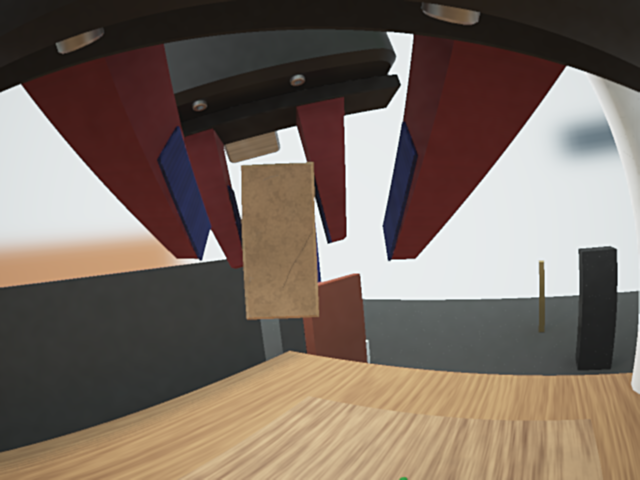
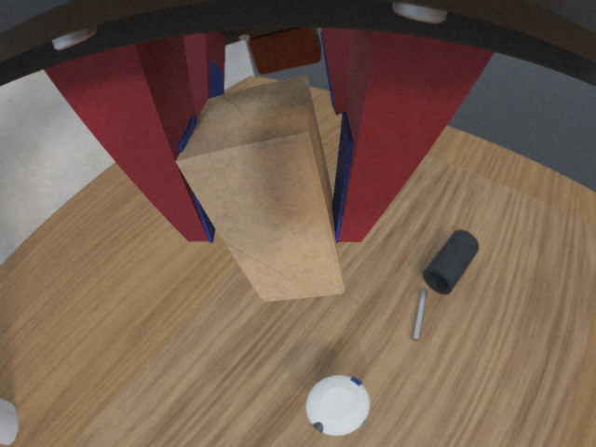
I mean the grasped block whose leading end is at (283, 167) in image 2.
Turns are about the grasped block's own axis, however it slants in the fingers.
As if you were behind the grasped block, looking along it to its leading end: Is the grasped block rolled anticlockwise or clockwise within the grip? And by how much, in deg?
13 degrees anticlockwise

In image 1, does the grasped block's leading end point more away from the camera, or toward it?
toward

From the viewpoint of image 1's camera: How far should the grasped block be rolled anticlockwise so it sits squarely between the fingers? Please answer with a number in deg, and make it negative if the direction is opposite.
+13
